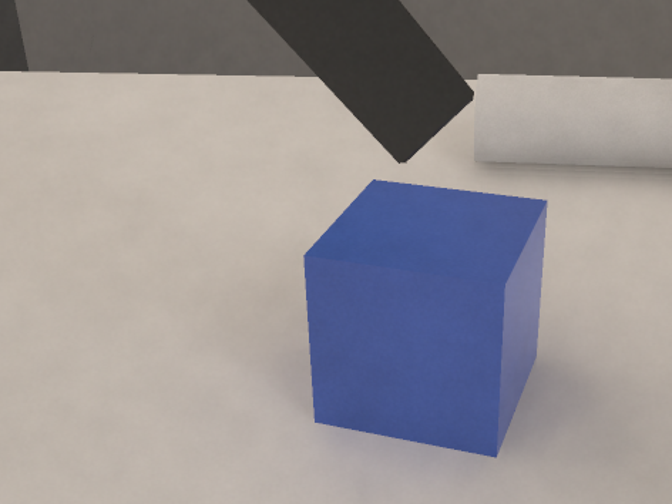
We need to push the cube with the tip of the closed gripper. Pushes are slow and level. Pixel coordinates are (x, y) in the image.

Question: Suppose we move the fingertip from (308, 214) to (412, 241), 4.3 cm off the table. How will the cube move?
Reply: It slides, and turns clockwise by about 15° (seen from above).
